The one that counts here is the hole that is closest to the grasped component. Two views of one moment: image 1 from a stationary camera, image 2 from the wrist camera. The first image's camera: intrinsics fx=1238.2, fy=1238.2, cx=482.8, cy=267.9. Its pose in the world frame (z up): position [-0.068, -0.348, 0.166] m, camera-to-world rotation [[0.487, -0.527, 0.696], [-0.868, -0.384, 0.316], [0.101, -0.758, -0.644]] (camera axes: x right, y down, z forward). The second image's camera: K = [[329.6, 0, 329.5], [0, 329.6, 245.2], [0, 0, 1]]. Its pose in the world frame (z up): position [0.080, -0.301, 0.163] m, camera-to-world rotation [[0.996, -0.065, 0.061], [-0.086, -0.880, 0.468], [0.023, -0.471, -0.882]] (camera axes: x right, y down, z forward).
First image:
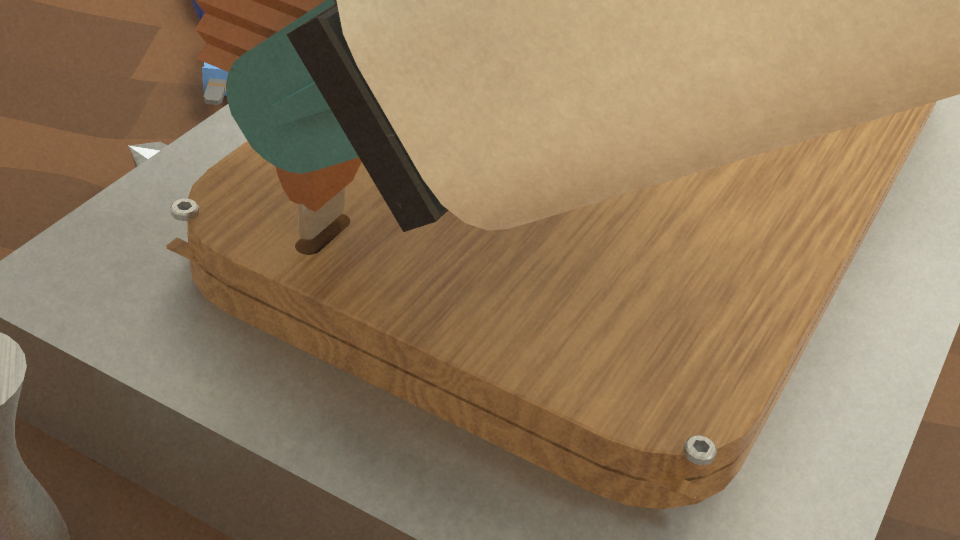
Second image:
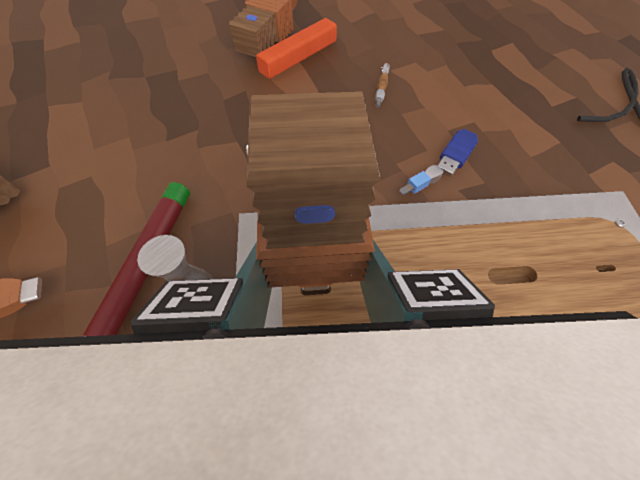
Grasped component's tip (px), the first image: (321, 222)
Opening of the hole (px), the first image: (323, 233)
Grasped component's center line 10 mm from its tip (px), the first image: (322, 178)
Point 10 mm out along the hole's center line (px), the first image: (324, 190)
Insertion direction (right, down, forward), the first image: [-0.10, 0.76, 0.64]
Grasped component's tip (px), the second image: (315, 286)
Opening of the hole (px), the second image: (315, 289)
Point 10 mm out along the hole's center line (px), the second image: (315, 281)
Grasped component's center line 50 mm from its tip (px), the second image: (313, 230)
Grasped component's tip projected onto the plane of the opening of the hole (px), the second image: (315, 288)
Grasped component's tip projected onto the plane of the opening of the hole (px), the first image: (321, 232)

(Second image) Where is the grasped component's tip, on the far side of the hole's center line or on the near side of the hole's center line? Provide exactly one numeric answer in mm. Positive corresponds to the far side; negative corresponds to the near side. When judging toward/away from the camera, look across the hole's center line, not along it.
0.4
